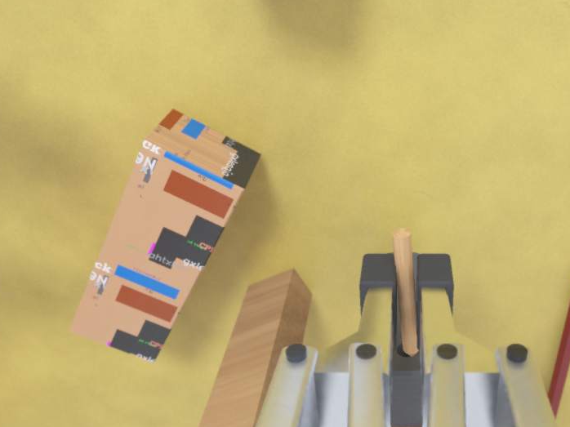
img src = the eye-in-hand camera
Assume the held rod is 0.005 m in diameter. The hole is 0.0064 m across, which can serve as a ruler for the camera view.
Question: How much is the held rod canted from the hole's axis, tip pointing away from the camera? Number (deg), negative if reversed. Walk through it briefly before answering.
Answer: Tip at [411, 355]
30 mm back along its center line: [405, 278]
If it were straight, that would be at [412, 278]
The difference has a component of 0.1 px towards the camera
At about 2.16 px/mm, that's 0.1 / 2.16 = 0.0 mm
Its rear end leans asin(0.0 / 30) = 0° that way
Answer: 0

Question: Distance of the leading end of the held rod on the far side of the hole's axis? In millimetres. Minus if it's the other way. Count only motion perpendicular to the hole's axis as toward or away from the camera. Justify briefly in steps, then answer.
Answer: Tip at [411, 355], hole at [406, 349]
Gap along the axis ≈ 1.7 mm
Pushed straight in, it lands at [411, 359]
Its miss has a component of 9.4 px towards the camera
Scale that way ≈ 2.28 px/mm
Offset = 9.4 / 2.28 = 4.1 mm
Answer: -4.1

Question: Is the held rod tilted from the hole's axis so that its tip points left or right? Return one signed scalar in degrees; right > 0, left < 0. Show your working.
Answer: Tip at [411, 355]
30 mm back along its center line: [405, 278]
If it were straight, that would be at [412, 278]
The difference has a component of 7.2 px left
At about 3.56 px/mm, that's 7.2 / 3.56 = 2.0 mm
Its rear end leans asin(2.0 / 30) = 4° that way, so its tip points right
Answer: 4

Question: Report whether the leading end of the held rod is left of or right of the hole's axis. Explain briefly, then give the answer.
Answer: Tip at [411, 355], hole at [406, 349]
Gap along the axis ≈ 1.7 mm
Pushed straight in, it lands at [411, 359]
Its miss has a component of 5.4 px right
Scale that way ≈ 3.17 px/mm
Offset = 5.4 / 3.17 = 1.7 mm
Answer: right
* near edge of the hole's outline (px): [406, 357]
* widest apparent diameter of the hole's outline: 20 px
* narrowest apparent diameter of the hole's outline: 14 px
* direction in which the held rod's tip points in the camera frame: [0.07, 0.83, 0.55]
